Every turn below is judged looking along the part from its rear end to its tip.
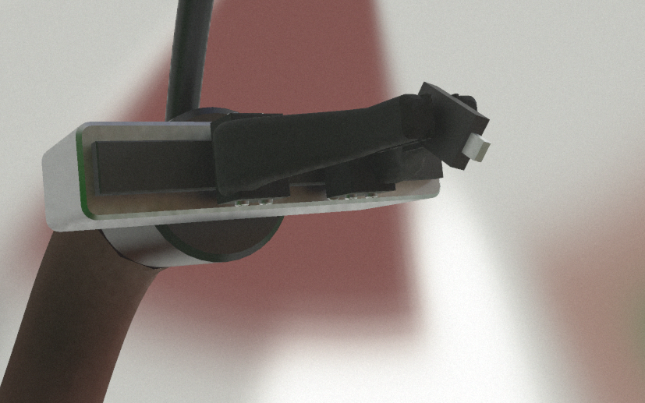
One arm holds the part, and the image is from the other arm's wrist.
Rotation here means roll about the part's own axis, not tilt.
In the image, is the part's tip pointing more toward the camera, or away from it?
toward
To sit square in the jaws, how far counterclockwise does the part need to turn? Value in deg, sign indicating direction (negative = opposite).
-13.6
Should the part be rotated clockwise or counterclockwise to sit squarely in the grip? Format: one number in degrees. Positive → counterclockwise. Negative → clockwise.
-13.6
